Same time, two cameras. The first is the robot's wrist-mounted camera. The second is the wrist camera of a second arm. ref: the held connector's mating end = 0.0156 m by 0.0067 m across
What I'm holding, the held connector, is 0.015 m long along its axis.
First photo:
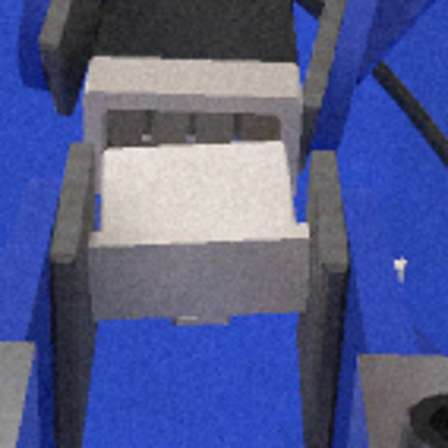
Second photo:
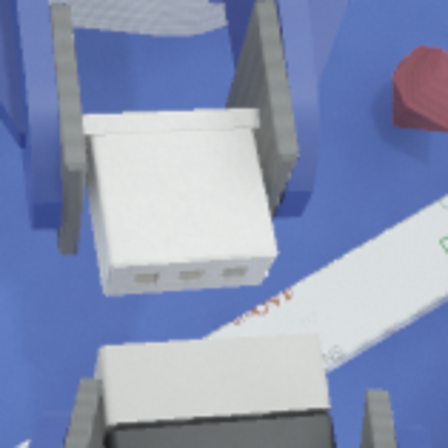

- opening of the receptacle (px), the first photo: (191,146)
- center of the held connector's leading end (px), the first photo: (195,175)
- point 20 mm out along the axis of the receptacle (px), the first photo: (185,270)
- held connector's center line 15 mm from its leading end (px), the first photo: (199,278)
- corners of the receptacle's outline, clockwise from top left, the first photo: (102,108), (282,114), (277,183), (102,178)
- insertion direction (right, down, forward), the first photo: [0.03, -0.52, 0.86]
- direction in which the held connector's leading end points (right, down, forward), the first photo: [-0.02, -0.54, 0.84]
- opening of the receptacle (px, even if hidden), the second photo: (203,360)
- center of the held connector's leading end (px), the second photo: (190,276)
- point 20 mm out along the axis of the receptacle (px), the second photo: (178,164)
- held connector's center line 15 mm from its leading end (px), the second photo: (164,133)
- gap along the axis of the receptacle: 8 mm
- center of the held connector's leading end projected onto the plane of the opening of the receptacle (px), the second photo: (200,354)
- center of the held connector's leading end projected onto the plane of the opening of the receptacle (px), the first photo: (197,132)
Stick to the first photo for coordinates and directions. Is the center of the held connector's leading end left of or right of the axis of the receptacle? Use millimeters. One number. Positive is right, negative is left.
0
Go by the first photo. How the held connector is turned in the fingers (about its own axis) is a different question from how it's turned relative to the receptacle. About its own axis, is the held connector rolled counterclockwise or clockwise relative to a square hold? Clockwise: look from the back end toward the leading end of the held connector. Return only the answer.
counterclockwise
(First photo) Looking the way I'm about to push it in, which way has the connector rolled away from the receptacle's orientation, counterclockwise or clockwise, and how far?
Counterclockwise, 4°.
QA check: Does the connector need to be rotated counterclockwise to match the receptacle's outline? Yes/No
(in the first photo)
No
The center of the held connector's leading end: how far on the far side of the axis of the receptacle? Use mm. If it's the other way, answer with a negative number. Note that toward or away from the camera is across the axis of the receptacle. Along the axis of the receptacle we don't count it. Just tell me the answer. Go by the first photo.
-2
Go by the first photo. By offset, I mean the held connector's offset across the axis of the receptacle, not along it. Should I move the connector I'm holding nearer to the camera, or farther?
I should move it farther.
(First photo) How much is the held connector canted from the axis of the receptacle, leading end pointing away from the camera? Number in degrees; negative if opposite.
-2
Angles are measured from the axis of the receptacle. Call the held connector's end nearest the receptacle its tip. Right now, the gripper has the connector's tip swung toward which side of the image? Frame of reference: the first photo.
Left
